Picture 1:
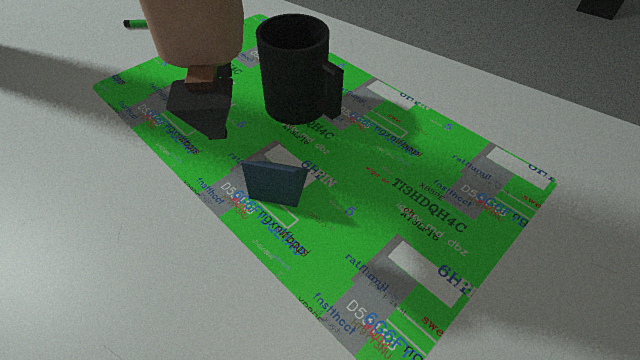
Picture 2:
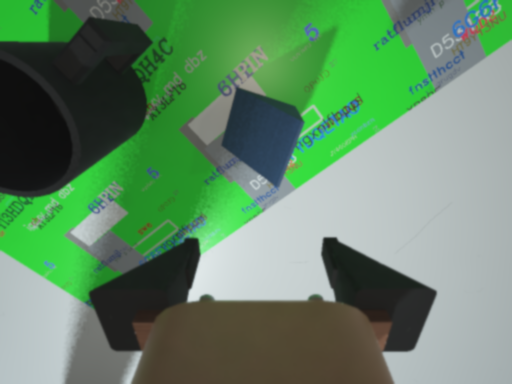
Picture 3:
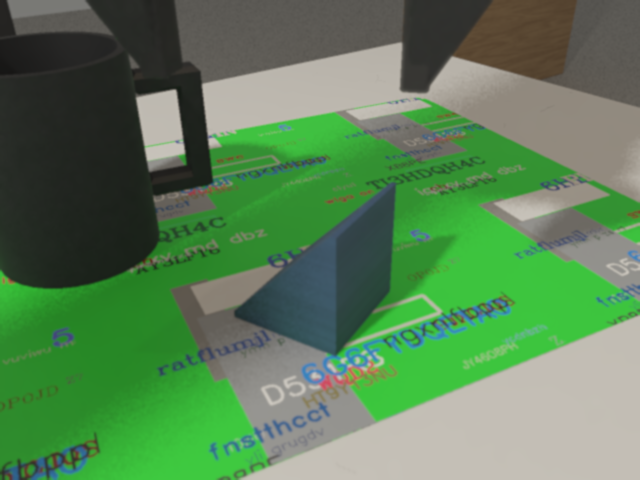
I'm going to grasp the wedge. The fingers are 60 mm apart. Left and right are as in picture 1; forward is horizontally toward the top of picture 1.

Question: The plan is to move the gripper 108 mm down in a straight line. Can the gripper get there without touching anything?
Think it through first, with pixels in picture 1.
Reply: Path of the gripper's tip: [221, 103] to [243, 195]
Height above the table: 98 mm to -10 mm
After 93 mm, the body of the gripper hits the wedge at [241, 162].
Answer: No
